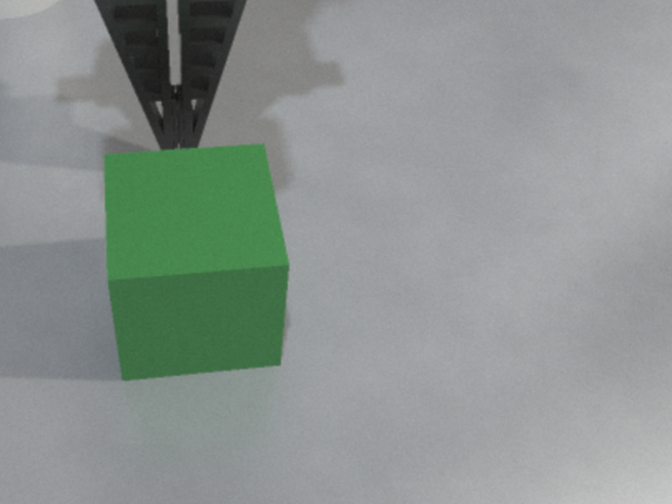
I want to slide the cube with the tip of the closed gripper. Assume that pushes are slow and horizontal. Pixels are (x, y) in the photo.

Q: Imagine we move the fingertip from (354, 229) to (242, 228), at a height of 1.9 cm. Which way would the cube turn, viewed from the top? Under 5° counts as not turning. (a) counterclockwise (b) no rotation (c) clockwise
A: a
